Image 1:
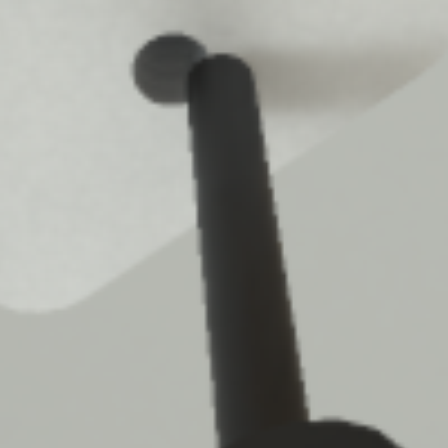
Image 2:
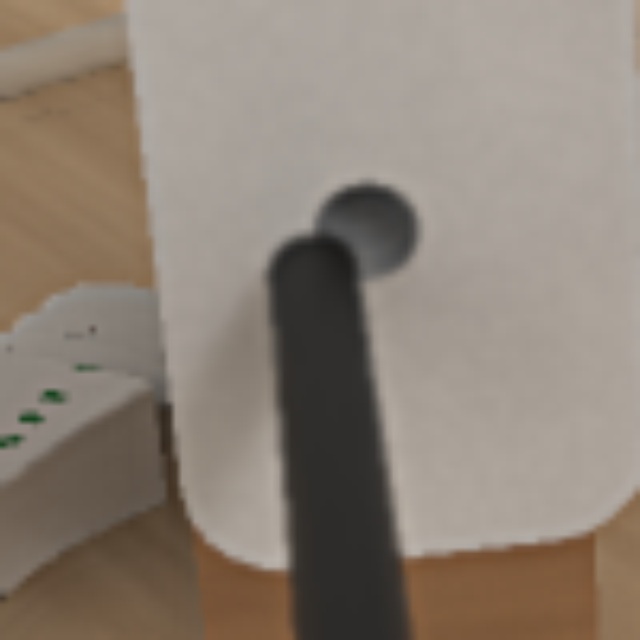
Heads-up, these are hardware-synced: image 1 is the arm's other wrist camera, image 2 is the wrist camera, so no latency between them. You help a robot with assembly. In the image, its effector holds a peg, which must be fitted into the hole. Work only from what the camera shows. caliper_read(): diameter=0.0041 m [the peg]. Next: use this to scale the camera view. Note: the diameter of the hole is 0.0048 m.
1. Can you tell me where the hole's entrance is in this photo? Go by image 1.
(172, 70)

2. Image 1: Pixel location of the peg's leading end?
(220, 85)

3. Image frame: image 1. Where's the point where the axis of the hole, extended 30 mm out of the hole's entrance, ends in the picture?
(193, 345)

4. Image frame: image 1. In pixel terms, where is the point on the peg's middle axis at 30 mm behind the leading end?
(255, 363)

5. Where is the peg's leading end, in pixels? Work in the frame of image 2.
(313, 274)

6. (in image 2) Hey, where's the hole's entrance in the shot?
(366, 232)

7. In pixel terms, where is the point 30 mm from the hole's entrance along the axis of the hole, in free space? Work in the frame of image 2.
(424, 605)

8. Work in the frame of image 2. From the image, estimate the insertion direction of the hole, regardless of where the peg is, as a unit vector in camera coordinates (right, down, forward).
[-0.14, -0.39, 0.91]

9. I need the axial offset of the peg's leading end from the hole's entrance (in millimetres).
0 mm

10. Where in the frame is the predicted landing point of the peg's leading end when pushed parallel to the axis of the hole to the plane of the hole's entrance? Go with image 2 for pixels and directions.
(313, 272)

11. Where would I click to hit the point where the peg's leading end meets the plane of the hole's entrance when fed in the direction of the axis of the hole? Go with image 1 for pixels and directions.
(220, 84)

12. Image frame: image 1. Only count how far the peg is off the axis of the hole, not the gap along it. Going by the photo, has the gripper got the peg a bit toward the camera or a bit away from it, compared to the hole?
A bit away from the camera, 1 mm.

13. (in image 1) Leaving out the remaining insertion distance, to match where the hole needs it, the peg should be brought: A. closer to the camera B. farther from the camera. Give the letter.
A

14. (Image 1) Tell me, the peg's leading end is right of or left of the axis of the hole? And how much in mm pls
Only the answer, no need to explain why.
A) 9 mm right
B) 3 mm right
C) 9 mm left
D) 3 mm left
B

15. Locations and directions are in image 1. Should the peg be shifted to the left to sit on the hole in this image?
Yes
